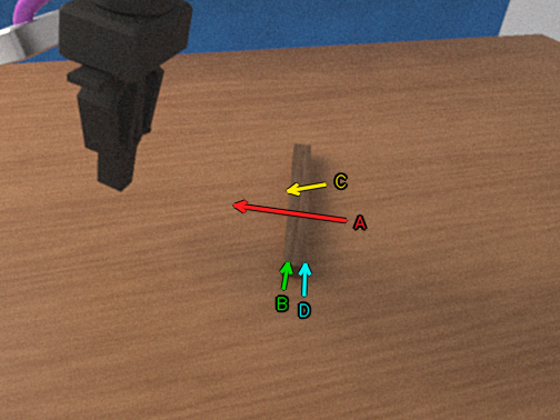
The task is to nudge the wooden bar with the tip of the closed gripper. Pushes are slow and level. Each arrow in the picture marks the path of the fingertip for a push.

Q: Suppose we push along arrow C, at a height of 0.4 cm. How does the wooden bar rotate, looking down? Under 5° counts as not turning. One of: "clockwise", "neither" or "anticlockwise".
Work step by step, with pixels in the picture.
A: The push goes from (324, 184) to (288, 190).
In the picture, it goes mostly left.
The center of mass is at (298, 200).
The push's line passes above the center of mass.
Pushing left, above the center of mass, turns it counterclockwise.
Answer: anticlockwise
